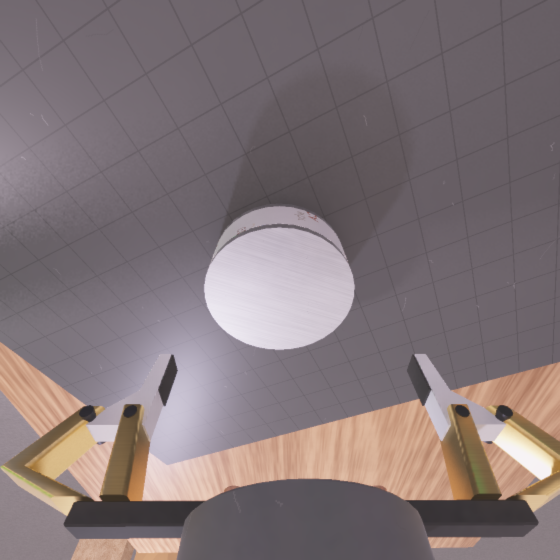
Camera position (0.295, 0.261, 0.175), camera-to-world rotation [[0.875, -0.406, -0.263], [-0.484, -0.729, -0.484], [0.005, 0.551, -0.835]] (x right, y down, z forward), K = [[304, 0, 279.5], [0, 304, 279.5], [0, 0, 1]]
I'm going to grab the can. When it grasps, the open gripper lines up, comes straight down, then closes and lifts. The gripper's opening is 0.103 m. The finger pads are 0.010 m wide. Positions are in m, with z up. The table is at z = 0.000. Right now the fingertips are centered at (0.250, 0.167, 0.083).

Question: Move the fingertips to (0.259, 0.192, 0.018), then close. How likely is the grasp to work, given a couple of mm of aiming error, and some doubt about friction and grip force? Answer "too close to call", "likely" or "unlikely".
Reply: too close to call

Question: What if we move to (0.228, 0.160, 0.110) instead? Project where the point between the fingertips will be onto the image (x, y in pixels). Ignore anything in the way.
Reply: (255, 444)

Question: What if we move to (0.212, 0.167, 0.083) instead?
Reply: (222, 389)

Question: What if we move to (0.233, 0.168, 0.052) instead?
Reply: (261, 326)

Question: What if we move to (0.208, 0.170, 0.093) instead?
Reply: (205, 406)
